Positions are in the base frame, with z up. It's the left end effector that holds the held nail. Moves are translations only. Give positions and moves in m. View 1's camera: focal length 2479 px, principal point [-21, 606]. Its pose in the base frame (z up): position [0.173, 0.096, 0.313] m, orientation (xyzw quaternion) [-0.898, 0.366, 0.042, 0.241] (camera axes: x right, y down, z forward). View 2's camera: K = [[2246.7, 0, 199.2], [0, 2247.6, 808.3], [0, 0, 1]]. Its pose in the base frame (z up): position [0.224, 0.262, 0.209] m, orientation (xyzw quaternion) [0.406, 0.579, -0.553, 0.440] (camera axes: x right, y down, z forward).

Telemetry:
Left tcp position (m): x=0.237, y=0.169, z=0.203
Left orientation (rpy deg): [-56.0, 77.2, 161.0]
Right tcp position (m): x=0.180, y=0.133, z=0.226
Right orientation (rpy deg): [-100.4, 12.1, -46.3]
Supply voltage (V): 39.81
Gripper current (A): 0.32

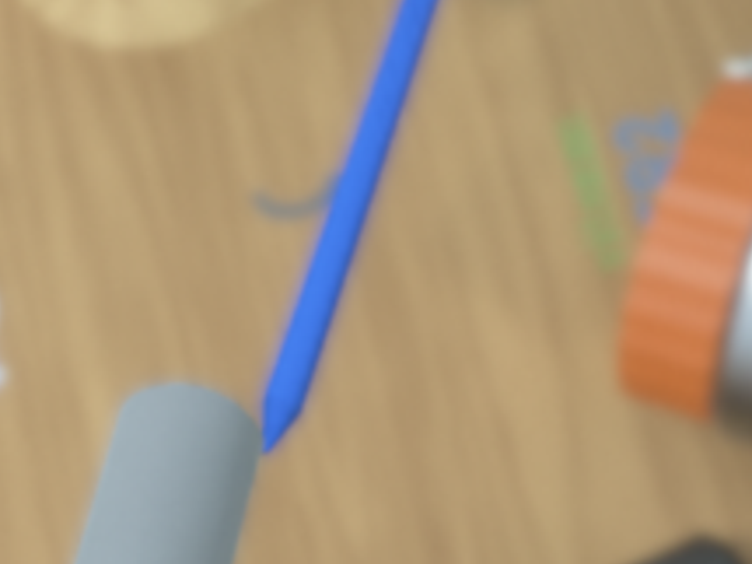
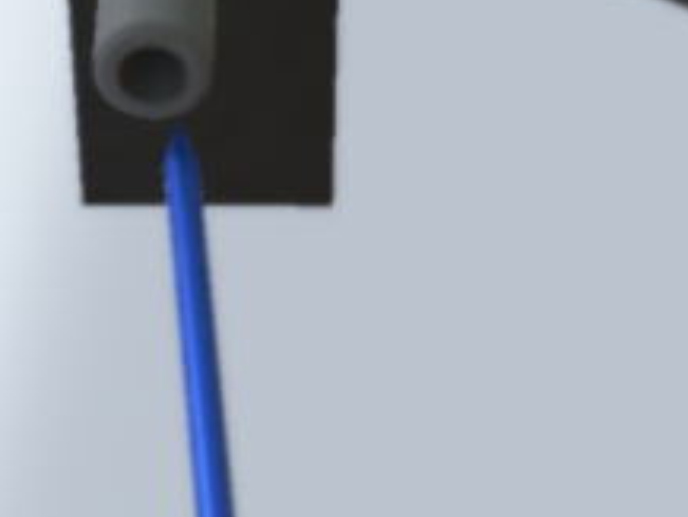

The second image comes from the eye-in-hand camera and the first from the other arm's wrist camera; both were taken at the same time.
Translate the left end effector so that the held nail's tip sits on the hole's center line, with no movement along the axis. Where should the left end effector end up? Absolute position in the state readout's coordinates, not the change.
x=0.236, y=0.172, z=0.205
